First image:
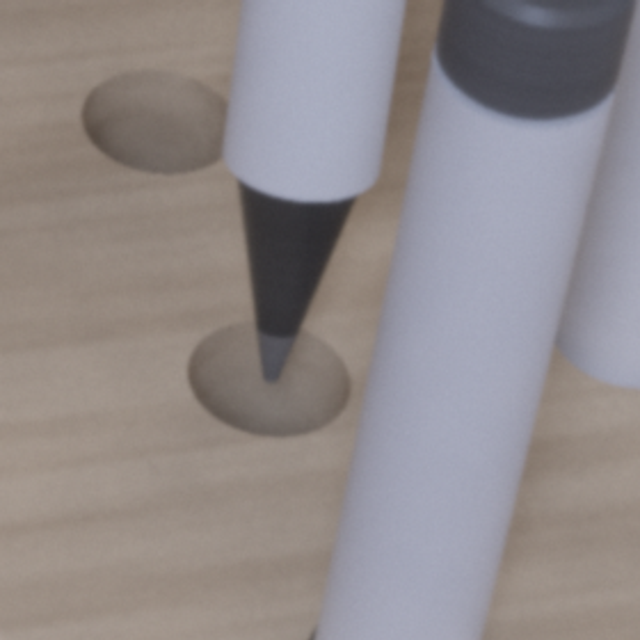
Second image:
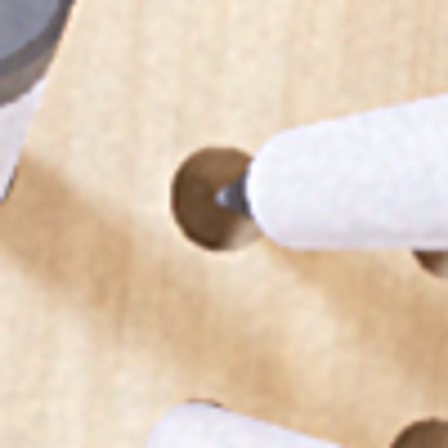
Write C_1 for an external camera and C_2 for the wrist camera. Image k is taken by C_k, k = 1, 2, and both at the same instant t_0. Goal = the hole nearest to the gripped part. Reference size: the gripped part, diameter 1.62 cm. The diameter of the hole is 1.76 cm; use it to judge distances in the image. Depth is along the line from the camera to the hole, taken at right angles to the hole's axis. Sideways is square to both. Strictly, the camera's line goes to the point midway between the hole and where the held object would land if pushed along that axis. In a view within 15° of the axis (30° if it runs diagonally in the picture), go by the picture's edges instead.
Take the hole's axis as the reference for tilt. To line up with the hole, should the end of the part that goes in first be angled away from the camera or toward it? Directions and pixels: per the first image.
away
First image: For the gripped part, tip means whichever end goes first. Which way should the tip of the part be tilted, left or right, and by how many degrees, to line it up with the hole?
Left, 2 degrees
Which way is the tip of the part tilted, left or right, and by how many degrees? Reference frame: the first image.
Right, 2 degrees
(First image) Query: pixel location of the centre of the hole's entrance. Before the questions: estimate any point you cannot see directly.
(269, 378)
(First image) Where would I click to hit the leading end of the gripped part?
(270, 378)
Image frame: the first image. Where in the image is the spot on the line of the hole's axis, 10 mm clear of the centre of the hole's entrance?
(281, 310)
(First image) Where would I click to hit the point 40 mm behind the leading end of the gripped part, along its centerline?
(316, 50)
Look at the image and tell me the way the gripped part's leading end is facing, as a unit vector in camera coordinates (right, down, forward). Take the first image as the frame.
[-0.11, 0.78, 0.61]
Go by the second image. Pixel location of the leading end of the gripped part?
(221, 198)
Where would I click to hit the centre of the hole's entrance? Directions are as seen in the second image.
(222, 199)
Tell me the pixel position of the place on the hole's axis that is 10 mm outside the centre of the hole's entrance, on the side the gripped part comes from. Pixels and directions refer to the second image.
(238, 191)
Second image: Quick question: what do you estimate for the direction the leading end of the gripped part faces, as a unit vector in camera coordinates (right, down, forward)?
[-0.45, -0.09, 0.89]
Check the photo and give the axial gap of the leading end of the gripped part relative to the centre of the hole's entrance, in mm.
0 mm
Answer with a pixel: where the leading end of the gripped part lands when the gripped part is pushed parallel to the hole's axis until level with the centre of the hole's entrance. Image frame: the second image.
(220, 199)
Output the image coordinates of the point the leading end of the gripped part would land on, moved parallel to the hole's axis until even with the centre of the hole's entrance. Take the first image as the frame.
(270, 380)
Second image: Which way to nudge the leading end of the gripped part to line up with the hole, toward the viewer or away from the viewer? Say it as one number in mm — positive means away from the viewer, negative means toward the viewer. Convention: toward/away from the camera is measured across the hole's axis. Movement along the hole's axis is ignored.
0
